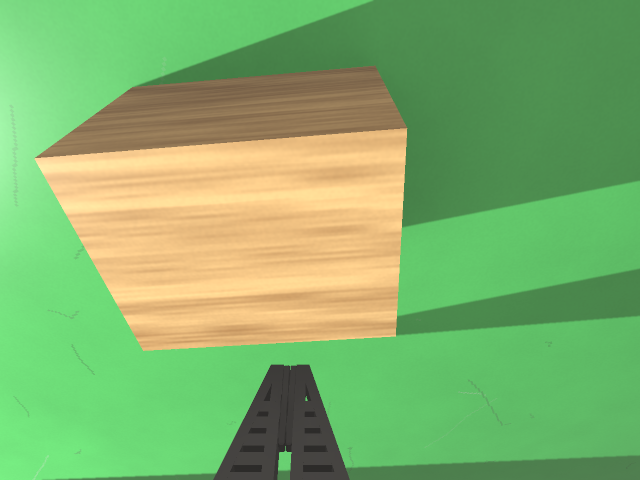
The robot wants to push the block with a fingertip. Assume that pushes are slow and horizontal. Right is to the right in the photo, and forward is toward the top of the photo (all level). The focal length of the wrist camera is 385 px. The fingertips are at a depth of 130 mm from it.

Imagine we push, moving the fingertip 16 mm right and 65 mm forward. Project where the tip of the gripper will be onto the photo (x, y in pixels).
(344, 204)

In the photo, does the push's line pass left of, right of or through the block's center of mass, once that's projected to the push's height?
Right of it

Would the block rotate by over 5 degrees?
Yes

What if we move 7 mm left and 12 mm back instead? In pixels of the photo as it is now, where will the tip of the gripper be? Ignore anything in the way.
(270, 389)

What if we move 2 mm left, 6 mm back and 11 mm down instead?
(286, 353)

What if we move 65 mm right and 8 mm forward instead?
(489, 352)
